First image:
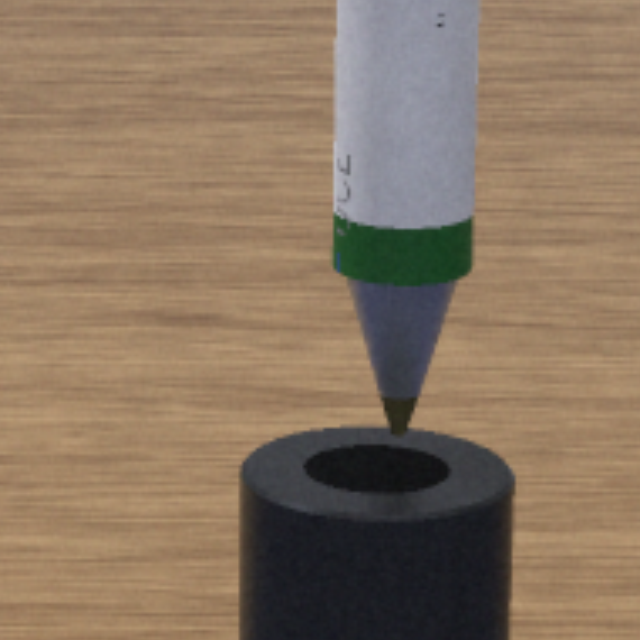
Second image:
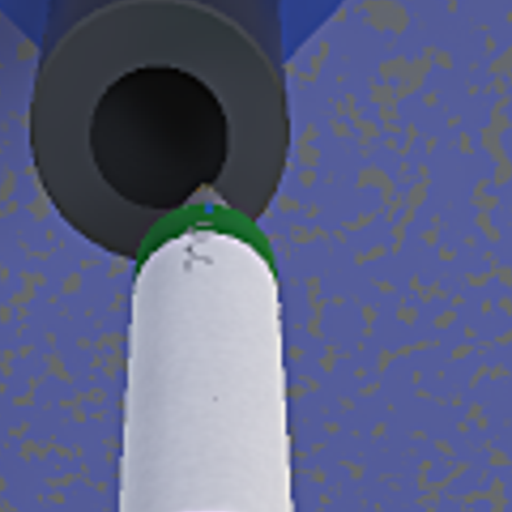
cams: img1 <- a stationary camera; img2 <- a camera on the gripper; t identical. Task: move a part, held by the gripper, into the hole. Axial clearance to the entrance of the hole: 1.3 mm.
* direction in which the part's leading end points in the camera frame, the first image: [0.02, 0.96, 0.27]
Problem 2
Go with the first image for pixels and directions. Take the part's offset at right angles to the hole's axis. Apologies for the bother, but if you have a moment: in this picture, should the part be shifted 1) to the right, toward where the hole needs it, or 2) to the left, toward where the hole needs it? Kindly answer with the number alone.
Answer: 2
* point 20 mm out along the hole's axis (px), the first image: x=381, y=244
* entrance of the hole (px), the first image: x=376, y=468
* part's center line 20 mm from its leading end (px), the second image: x=205, y=302
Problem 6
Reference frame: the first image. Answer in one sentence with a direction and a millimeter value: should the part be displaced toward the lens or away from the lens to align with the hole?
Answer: It should be displaced 5.4 mm toward the lens.
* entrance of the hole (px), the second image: x=159, y=139
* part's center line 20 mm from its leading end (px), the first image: x=403, y=212
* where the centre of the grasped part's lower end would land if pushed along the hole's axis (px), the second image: x=205, y=183
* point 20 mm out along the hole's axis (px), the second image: x=154, y=247
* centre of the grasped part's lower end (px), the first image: x=398, y=434
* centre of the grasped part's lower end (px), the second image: x=205, y=190
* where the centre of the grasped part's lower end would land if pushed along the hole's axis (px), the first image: x=398, y=448
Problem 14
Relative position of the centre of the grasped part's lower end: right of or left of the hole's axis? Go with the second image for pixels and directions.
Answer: right
